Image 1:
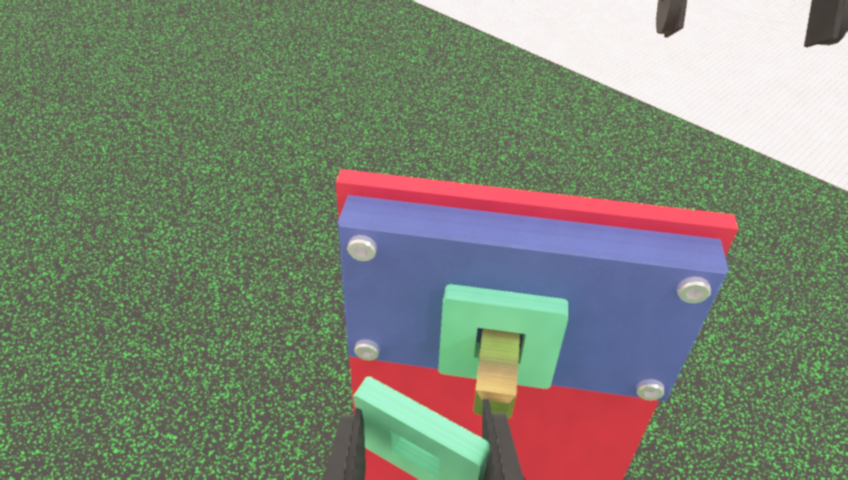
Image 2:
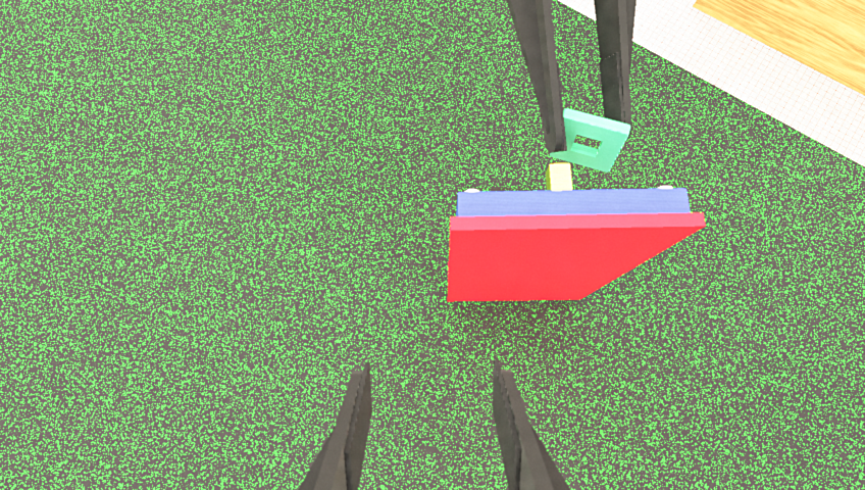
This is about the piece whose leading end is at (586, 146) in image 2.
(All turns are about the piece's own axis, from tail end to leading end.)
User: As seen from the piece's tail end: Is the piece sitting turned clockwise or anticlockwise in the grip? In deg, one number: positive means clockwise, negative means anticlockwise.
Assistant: 1
